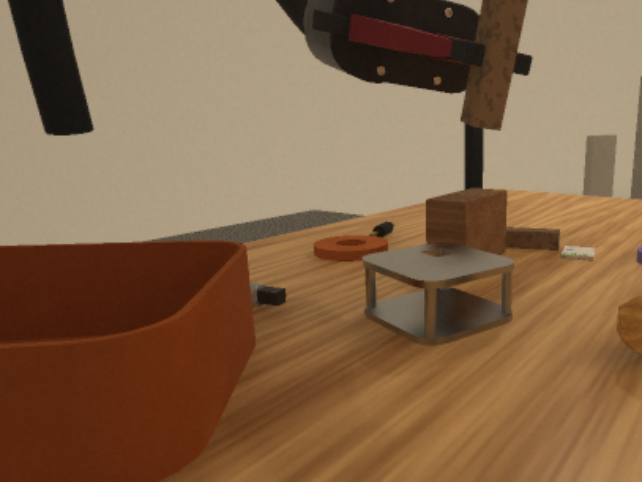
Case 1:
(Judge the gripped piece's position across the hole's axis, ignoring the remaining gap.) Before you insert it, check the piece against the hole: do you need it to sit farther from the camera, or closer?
Farther

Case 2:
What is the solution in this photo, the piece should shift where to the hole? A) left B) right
A

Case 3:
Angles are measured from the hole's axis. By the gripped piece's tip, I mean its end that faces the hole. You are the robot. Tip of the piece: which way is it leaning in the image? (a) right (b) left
b

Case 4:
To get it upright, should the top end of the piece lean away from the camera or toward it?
away

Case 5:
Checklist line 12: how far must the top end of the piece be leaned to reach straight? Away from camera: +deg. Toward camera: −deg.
6.8°
